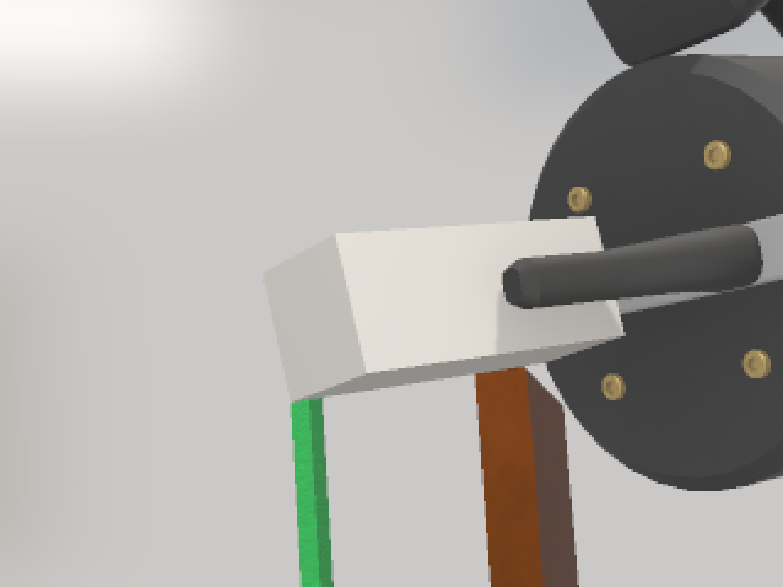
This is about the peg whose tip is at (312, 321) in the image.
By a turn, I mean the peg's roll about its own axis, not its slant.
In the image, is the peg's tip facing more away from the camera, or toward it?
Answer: Toward

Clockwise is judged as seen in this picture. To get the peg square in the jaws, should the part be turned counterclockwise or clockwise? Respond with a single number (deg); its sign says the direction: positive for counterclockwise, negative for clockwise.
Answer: -5

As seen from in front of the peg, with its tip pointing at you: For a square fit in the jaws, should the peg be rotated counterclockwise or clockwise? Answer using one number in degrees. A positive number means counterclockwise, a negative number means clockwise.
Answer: -5
